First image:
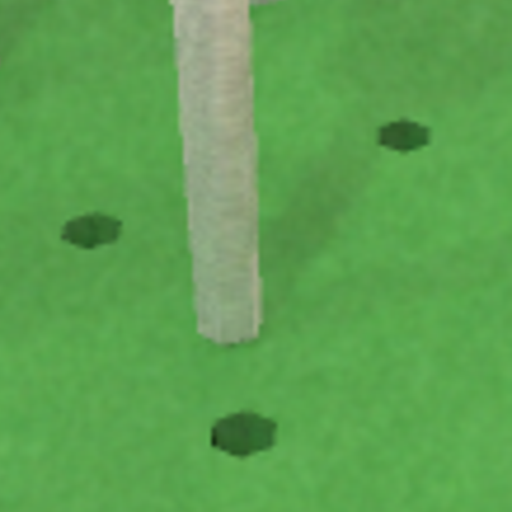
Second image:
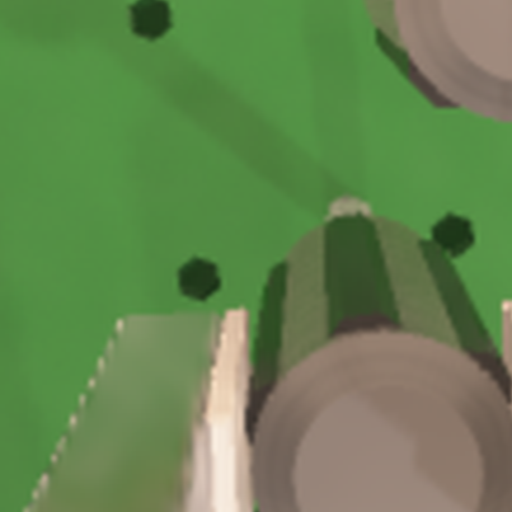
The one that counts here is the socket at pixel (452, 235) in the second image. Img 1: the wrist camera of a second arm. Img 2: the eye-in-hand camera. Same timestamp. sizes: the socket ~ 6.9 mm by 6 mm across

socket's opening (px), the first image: (243, 433)
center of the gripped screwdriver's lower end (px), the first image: (229, 328)
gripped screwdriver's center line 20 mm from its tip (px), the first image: (219, 153)
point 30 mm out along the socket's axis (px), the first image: (223, 159)
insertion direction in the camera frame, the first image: [0.00, 0.70, 0.71]
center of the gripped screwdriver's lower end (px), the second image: (348, 216)
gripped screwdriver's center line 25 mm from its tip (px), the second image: (351, 238)
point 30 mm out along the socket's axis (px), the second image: (471, 269)
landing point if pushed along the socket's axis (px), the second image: (348, 216)
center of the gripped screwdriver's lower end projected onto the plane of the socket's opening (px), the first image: (230, 332)
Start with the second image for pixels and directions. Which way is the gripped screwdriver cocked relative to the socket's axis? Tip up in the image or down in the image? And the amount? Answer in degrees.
1° down
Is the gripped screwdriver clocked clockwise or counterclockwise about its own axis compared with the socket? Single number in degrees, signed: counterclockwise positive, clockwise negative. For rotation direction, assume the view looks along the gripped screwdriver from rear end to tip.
-8
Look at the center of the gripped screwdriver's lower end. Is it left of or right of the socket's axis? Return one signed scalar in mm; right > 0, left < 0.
-15.0
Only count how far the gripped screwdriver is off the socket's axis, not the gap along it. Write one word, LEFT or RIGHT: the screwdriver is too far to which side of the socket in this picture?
LEFT
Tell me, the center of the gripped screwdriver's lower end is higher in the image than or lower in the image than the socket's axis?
higher
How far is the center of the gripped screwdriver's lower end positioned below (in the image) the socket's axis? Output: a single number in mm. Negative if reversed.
-2.9
